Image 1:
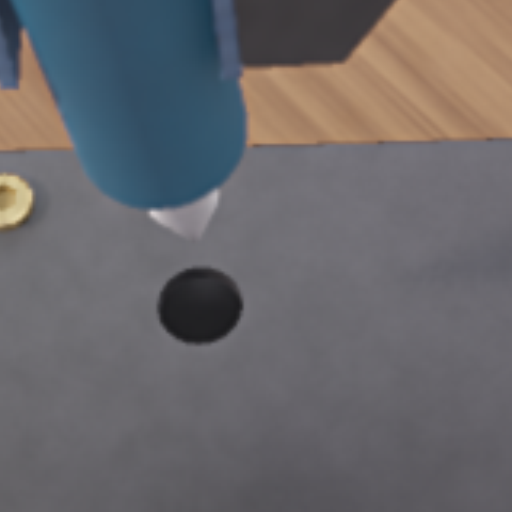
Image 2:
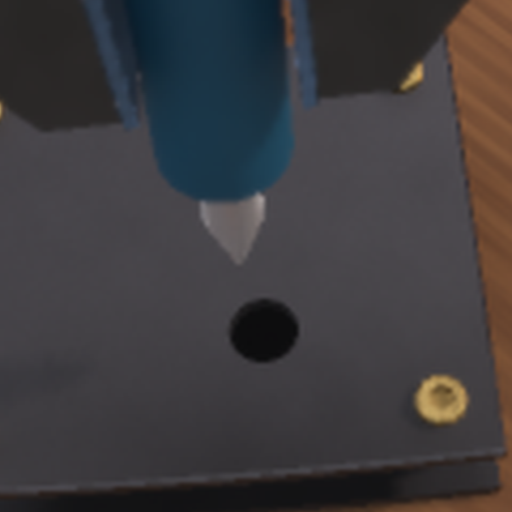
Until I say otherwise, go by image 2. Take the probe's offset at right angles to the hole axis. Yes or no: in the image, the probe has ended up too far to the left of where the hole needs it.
Yes

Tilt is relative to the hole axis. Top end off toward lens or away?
away

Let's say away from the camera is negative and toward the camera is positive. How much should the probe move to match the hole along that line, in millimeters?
+1.0 mm

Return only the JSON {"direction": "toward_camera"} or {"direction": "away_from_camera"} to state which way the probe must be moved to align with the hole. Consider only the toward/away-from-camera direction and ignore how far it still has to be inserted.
{"direction": "toward_camera"}

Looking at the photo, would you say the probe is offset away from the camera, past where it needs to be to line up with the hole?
Yes

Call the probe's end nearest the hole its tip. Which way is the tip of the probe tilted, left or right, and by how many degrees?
Left, 3 degrees

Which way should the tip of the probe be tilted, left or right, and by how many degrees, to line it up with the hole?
Right, 3 degrees

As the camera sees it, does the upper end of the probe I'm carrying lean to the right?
Yes
